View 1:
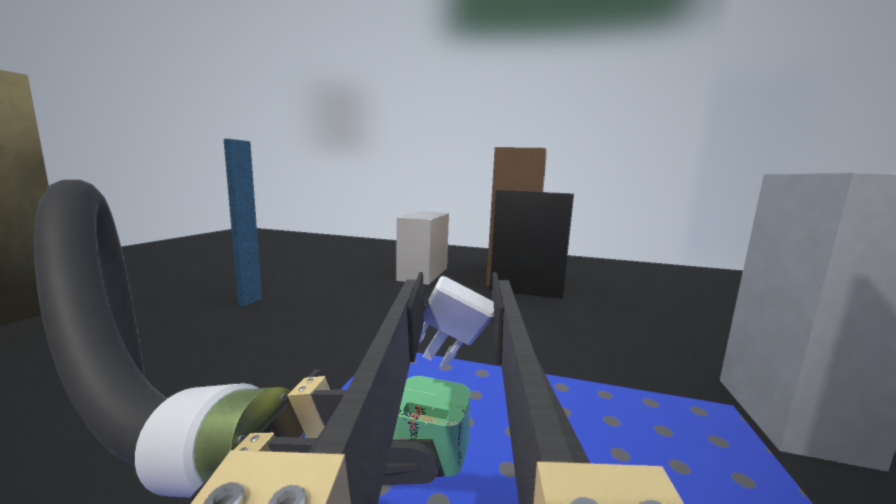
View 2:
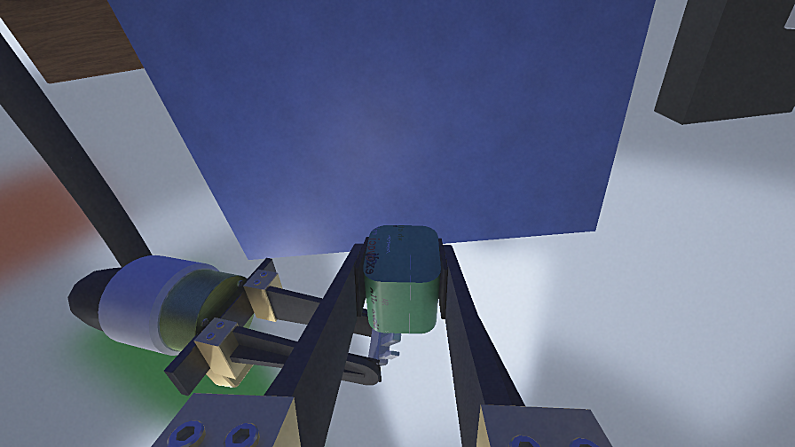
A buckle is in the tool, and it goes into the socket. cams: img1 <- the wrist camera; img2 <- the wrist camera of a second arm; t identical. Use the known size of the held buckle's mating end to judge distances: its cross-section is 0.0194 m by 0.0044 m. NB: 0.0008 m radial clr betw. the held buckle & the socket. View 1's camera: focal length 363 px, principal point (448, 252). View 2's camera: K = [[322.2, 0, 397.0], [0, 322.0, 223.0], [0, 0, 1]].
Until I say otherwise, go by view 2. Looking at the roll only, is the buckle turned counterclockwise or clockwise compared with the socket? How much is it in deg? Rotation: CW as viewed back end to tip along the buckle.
Counterclockwise, 0.3°
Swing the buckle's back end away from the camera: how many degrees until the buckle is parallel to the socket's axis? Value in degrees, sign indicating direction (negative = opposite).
-29.0
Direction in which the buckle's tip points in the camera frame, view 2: [0.29, -0.43, -0.85]
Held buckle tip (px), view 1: (428, 355)
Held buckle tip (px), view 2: (397, 336)
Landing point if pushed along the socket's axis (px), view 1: (429, 402)
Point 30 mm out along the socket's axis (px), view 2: (387, 340)
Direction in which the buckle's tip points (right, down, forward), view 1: [-0.34, 0.65, 0.68]
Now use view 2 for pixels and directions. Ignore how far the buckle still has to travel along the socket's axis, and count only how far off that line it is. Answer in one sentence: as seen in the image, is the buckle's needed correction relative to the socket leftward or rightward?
Its needed correction is leftward.
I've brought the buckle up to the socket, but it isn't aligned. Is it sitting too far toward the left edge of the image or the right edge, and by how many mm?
The right edge, 5.0 mm
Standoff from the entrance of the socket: 26.5 mm
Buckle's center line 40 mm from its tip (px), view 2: (378, 345)
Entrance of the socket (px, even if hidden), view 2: (385, 300)
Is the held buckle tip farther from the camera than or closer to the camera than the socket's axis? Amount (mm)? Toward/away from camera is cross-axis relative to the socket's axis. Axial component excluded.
Closer, 0.6 mm
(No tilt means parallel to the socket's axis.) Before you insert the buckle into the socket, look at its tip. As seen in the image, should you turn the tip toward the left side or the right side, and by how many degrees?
The left side, 16.5 degrees
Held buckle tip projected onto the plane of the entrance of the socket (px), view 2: (396, 301)
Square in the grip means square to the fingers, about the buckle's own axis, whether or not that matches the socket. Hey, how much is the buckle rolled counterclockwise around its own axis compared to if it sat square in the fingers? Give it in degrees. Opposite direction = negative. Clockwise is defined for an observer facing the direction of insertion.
-17.0
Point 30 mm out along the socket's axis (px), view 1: (424, 354)
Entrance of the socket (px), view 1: (426, 410)
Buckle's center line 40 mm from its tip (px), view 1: (460, 306)
